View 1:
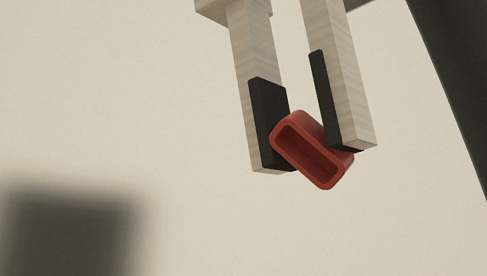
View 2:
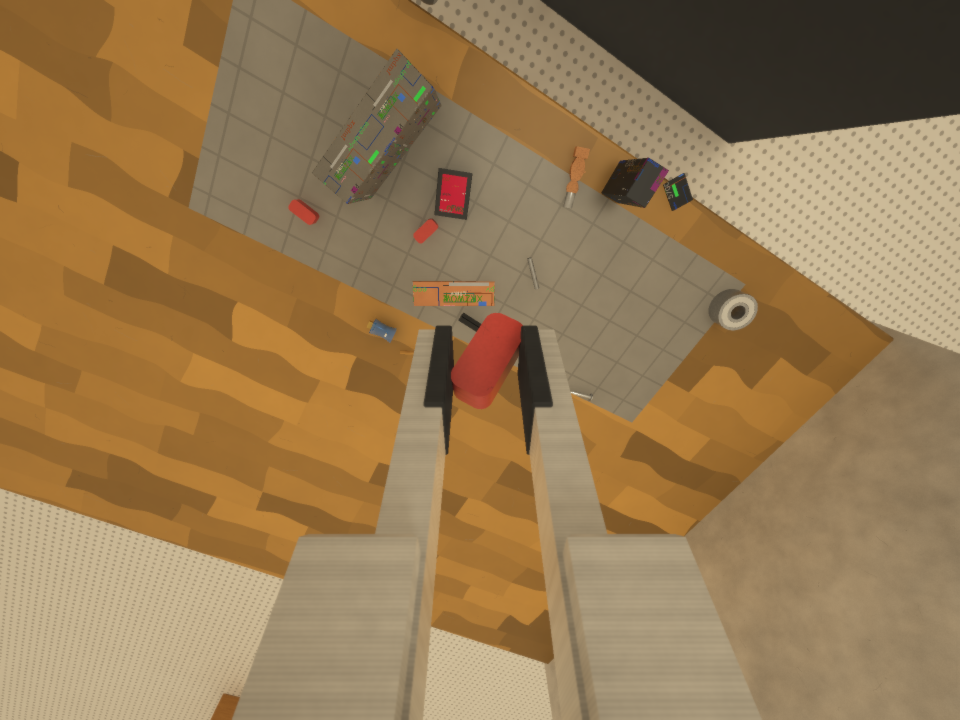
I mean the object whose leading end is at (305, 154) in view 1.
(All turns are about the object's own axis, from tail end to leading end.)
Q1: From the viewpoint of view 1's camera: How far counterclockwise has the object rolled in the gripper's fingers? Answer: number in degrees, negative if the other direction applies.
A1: 29
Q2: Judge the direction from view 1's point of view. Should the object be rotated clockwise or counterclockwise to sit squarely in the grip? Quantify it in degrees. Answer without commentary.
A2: clockwise, 29°
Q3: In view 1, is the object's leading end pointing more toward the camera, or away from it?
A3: toward
